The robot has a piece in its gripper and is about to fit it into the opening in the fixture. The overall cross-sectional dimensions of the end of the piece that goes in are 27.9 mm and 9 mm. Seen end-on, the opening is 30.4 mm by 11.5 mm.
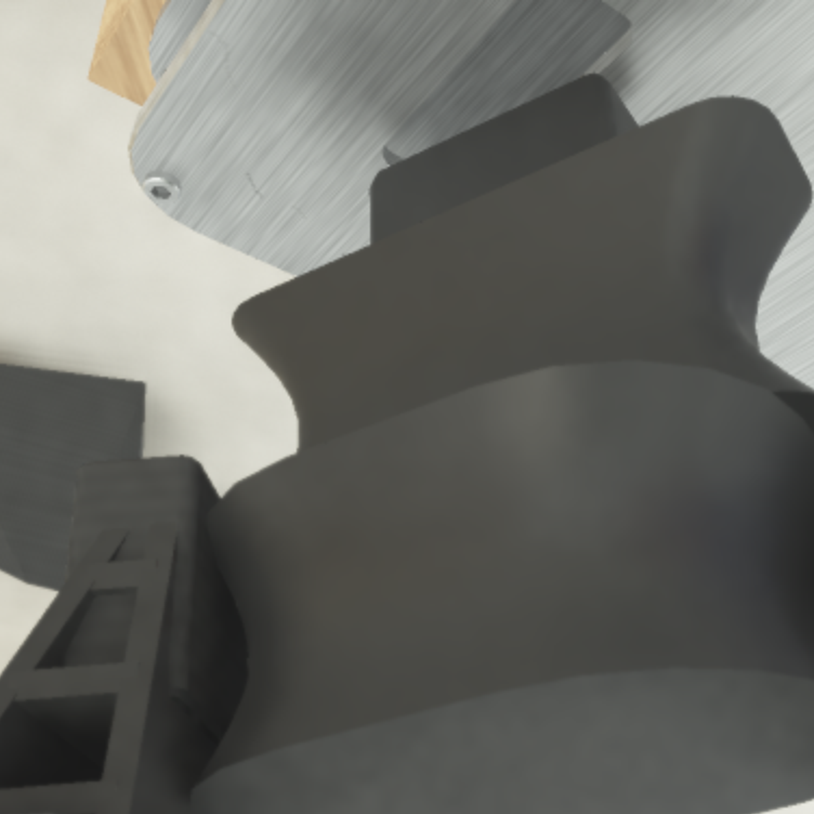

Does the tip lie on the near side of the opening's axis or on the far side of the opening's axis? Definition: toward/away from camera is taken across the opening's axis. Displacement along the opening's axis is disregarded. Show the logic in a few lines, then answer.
Tip at (501, 150), opening at (501, 97)
Gap along the axis ≈ 3.1 mm
Pushed straight in, it lands at (502, 128)
Its miss has a component of 31.0 px to the far side
Scale that way ≈ 7.43 px/mm
Offset = 31.0 / 7.43 = 4.2 mm
So: Far side
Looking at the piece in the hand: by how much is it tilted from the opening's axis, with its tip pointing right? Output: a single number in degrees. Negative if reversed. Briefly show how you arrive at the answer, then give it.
Tip at (501, 150)
50 mm back along its center line: (536, 597)
If it were straight, that would be at (494, 595)
The difference has a component of 42.6 px right
At about 11.94 px/mm, that's 42.6 / 11.94 = 3.6 mm
Its tail end leans asin(3.6 / 50) = 4° that way, so its tip points left
So: -4
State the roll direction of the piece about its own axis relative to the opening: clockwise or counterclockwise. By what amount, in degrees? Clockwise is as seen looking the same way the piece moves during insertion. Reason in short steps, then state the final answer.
Across its tip, its midline runs from (395, 198) to (617, 97)
Matched to the opening, that would run from (430, 222) to (584, 67)
So it's rolled about 23° clockwise
So: 23° clockwise
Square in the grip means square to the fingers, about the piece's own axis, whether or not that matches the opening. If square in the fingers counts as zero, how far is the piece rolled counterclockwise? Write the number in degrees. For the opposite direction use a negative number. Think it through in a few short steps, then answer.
Across its tip, its midline runs from (395, 198) to (617, 97)
Square in the fingers, that would run from (372, 158) to (630, 142)
So it's rolled about 27° counterclockwise
So: 27
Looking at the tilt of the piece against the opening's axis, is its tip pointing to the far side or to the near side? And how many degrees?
1° to the near side
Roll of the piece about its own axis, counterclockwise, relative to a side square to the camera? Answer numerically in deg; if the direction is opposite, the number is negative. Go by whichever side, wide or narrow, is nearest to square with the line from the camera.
27
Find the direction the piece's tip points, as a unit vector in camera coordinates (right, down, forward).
[-0.09, -0.89, 0.45]
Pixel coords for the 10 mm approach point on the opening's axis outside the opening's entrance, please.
(499, 171)
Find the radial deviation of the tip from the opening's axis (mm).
4.2
